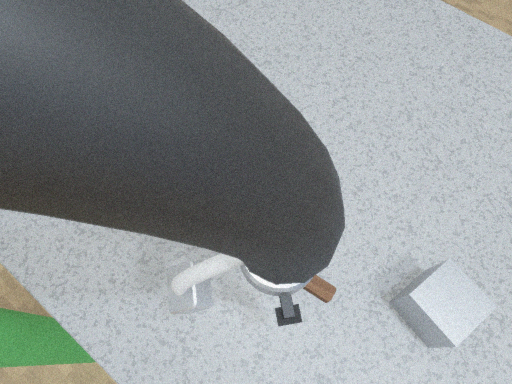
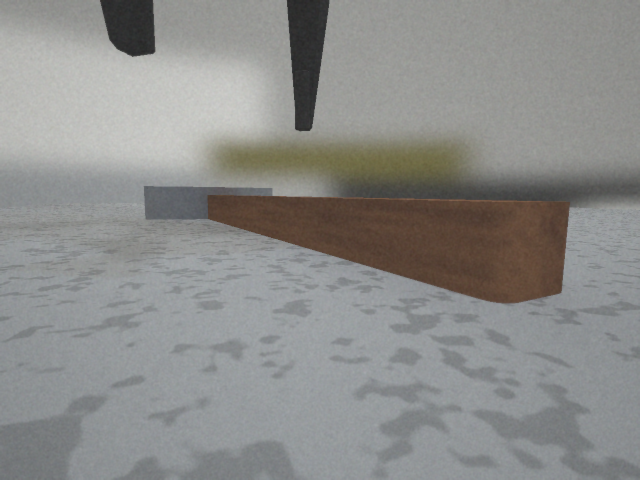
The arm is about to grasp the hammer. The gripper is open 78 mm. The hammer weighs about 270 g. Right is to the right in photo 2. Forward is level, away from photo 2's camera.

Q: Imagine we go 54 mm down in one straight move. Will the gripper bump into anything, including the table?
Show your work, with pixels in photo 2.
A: Path of the gripper's tip: (250, 105) to (253, 290)
Height above the table: 42 mm to -12 mm
After 26 mm, a finger hits the hammer at (306, 197).
Answer: Yes.
